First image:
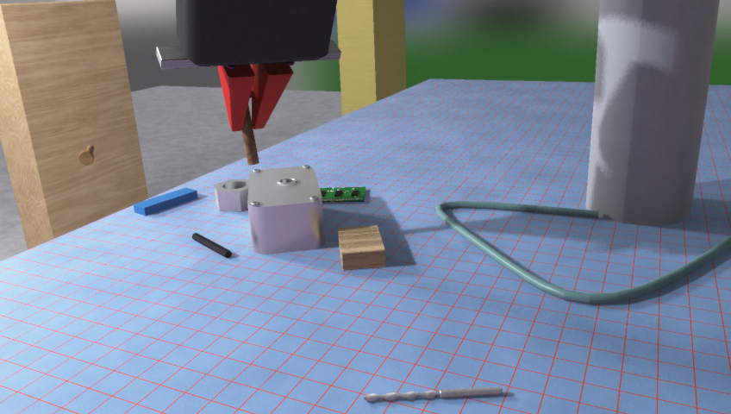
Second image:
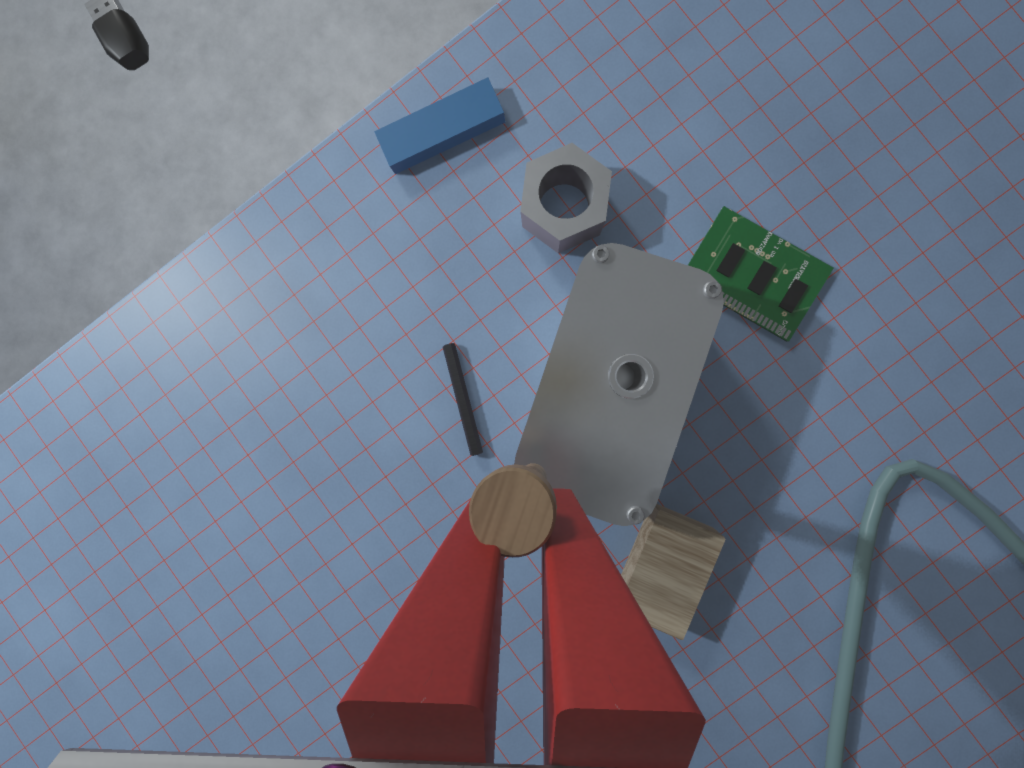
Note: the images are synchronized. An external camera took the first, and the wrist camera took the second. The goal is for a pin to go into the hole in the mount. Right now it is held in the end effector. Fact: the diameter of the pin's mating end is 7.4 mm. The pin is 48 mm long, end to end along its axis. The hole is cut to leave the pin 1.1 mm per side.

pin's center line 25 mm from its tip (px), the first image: (246, 125)
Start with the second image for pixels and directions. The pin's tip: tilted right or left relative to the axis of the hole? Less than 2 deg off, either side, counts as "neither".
right
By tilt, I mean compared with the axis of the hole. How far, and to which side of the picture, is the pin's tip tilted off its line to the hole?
3° to the right
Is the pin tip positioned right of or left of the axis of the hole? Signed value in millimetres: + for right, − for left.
-32
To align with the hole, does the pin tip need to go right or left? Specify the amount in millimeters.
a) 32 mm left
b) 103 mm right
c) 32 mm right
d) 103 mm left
c
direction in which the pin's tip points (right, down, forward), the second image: [0.11, 0.10, 0.99]
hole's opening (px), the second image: (631, 376)
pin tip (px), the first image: (253, 163)
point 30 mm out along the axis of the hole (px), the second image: (654, 374)
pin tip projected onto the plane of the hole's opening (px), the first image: (257, 199)
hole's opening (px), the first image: (287, 180)
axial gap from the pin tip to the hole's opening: 24 mm
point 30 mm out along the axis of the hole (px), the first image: (283, 140)
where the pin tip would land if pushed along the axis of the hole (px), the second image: (534, 460)
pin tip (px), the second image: (533, 476)
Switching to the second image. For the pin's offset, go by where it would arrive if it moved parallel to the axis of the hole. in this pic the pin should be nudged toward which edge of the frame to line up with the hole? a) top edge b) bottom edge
a
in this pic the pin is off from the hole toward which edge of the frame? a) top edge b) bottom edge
b
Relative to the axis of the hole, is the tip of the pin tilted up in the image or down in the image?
down
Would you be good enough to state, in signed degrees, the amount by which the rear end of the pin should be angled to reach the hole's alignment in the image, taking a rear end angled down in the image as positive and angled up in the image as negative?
+5°
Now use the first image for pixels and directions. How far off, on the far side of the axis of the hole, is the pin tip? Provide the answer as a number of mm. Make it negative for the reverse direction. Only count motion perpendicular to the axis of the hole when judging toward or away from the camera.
-37
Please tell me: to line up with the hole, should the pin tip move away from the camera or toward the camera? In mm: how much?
away, 37 mm
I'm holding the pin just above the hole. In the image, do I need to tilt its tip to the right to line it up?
No
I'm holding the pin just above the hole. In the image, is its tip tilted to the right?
Yes
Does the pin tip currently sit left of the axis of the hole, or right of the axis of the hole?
left
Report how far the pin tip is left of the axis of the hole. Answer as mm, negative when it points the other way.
22
